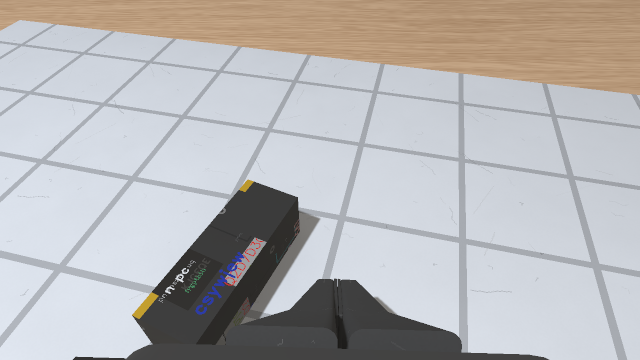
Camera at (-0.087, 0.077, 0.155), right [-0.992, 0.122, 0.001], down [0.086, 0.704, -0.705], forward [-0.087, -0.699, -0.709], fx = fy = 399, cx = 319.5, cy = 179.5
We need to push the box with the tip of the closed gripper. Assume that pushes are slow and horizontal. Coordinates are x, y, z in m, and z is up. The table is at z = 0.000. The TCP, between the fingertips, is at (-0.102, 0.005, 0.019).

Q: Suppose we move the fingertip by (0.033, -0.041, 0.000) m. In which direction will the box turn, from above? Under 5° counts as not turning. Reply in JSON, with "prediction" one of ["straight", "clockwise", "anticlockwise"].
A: {"prediction": "anticlockwise"}
